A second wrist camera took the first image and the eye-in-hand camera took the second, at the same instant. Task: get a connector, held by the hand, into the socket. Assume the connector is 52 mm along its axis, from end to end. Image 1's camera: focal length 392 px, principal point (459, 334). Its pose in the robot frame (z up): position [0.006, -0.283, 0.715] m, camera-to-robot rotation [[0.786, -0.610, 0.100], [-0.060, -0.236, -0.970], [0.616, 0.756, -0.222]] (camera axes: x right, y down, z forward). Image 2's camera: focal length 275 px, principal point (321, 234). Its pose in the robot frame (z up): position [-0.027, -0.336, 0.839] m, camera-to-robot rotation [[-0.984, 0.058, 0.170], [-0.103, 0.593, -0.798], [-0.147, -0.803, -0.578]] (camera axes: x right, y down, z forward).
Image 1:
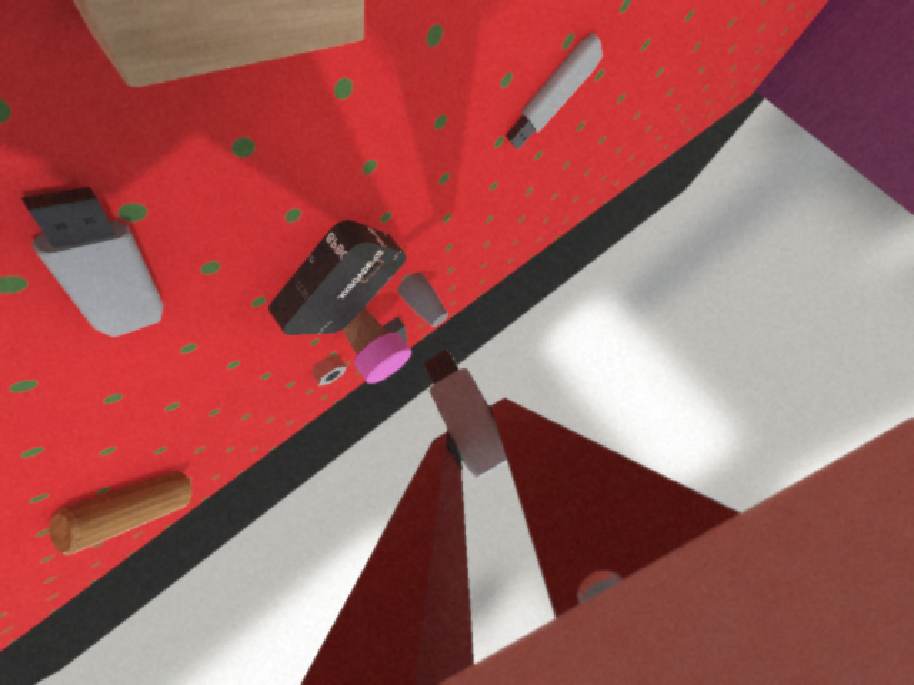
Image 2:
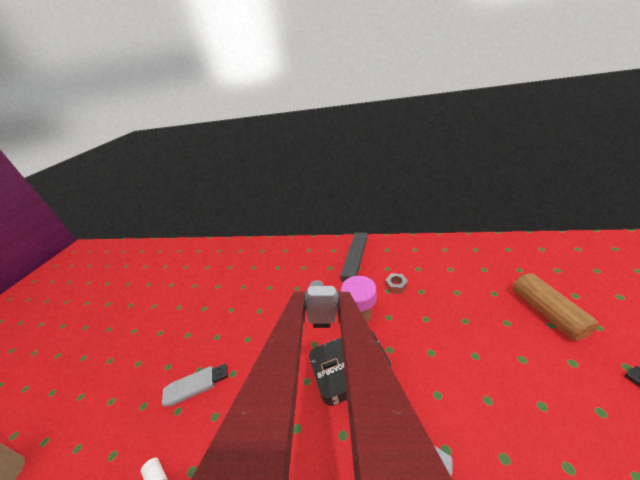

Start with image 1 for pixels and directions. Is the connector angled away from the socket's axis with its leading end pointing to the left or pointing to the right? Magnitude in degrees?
Right, 9°
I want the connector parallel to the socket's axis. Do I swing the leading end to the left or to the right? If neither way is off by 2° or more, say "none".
Left
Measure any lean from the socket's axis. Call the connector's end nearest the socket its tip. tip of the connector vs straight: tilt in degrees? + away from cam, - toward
+16°
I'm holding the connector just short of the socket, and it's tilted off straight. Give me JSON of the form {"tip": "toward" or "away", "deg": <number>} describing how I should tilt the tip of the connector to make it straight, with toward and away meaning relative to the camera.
{"tip": "toward", "deg": 16}
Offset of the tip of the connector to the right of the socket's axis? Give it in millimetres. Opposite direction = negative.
-0.7
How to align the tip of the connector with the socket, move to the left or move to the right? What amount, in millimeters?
Right, 0.7 mm
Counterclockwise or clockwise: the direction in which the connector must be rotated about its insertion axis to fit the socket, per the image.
counterclockwise
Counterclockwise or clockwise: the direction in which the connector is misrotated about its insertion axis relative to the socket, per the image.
clockwise
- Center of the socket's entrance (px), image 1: (371, 271)
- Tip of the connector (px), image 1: (436, 357)
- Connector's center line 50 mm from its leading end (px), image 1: (491, 462)
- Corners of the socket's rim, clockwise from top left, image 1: (376, 260), (382, 262), (366, 281), (359, 280)
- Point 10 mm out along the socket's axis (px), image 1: (383, 286)
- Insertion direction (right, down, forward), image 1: [-0.62, -0.76, 0.22]
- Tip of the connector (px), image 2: (321, 325)
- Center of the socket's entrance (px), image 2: (330, 364)
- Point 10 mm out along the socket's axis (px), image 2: (328, 357)
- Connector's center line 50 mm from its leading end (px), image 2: (321, 292)
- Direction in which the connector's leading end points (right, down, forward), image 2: [0.00, 0.62, 0.79]
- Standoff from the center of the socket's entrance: 51.2 mm
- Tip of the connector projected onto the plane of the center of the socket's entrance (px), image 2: (331, 364)
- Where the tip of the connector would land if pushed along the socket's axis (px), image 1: (370, 272)
